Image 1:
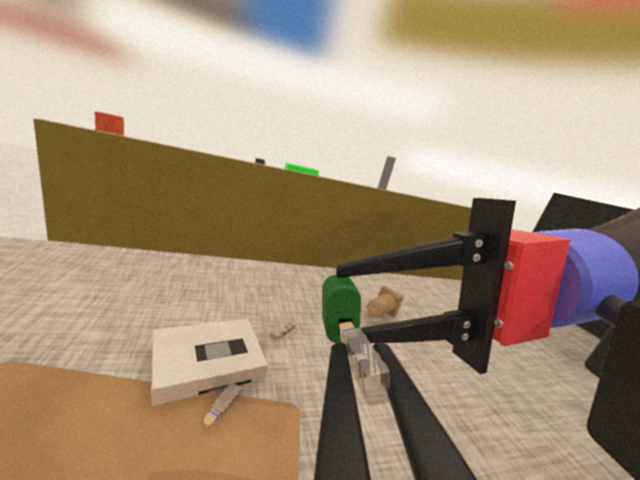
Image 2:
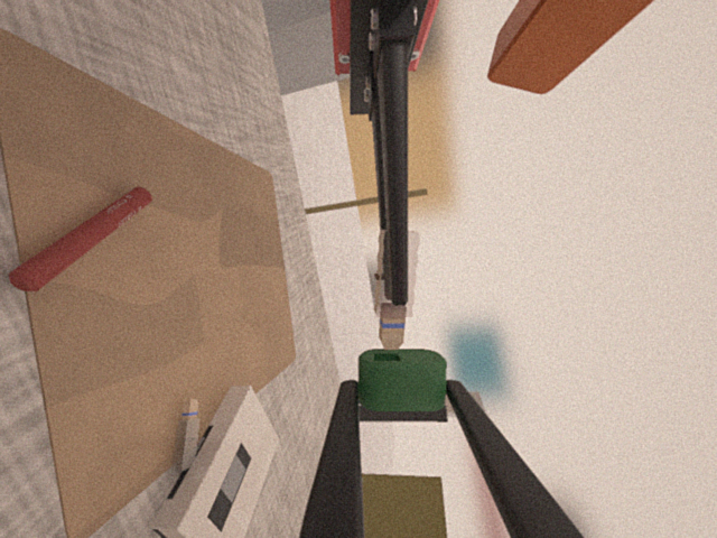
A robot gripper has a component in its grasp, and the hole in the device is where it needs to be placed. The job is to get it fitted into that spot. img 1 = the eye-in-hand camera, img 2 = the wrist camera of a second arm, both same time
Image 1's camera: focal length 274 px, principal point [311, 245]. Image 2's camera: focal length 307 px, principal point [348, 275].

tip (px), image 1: [344, 327]
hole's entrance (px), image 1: [345, 327]
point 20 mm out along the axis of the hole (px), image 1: [355, 353]
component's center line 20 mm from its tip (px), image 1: [358, 352]
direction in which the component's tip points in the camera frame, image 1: [-0.16, -0.19, 0.97]
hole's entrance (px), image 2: [386, 356]
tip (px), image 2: [390, 347]
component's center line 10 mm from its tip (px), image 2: [392, 320]
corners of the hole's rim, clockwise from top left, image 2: [373, 353], [397, 353], [400, 360], [374, 360]
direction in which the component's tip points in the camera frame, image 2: [-0.05, 0.98, 0.19]
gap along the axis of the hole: 3 mm
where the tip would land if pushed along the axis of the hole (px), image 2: [390, 355]
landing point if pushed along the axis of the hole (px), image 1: [342, 324]
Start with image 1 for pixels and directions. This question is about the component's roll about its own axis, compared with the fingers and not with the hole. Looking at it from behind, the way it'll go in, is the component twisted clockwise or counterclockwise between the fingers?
counterclockwise
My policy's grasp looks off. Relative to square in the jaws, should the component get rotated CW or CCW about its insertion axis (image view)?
CW
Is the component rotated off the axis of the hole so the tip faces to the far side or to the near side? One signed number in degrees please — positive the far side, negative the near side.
1
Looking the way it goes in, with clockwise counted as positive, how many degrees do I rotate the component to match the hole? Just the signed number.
+6
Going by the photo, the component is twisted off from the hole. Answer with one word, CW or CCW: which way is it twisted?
CCW
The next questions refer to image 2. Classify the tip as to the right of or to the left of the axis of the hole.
right
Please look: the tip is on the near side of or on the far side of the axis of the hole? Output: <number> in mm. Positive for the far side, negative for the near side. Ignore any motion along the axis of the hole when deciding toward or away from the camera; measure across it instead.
2
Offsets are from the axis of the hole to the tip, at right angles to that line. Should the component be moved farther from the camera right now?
No
